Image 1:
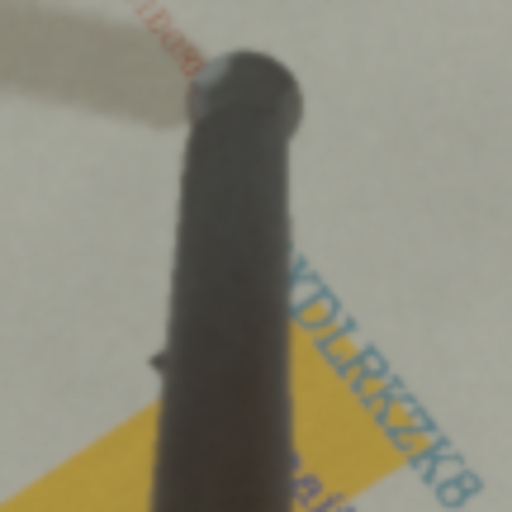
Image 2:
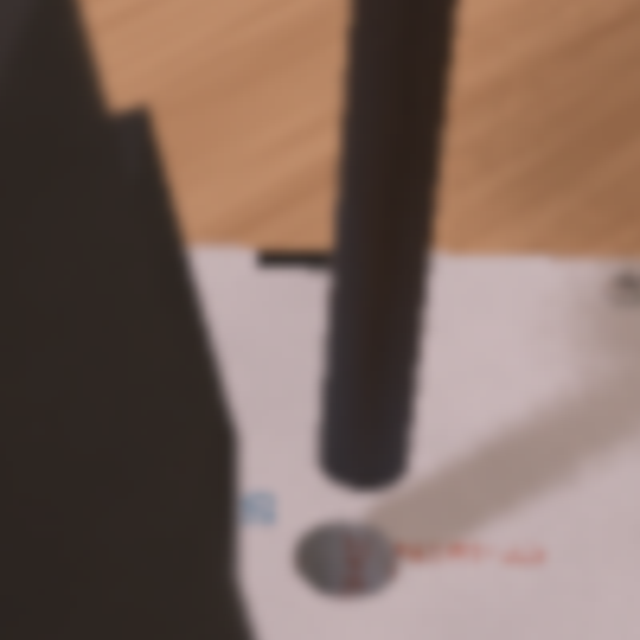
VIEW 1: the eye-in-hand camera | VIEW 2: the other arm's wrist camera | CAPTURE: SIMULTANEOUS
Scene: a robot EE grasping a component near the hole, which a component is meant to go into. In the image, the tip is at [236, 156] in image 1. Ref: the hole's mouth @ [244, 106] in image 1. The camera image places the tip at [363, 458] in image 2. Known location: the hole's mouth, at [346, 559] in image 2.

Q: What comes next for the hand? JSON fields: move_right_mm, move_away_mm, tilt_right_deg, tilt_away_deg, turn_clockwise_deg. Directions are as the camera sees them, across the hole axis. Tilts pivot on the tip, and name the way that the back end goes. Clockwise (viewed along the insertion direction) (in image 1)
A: {"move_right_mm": 0.4, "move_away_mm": 0.5, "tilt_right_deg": 0, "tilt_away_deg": 0, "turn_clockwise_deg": 0}
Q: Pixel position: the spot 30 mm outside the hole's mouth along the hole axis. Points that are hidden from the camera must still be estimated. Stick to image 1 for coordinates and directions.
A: [239, 265]
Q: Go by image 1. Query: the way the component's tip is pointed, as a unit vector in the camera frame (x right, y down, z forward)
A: [0.02, -0.28, 0.96]
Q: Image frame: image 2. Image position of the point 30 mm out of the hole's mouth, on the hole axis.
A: [369, 289]
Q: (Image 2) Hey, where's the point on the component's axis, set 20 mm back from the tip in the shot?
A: [379, 271]
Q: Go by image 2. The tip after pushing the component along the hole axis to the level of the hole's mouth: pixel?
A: [354, 559]
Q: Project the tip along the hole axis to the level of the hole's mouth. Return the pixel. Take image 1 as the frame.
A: [238, 100]
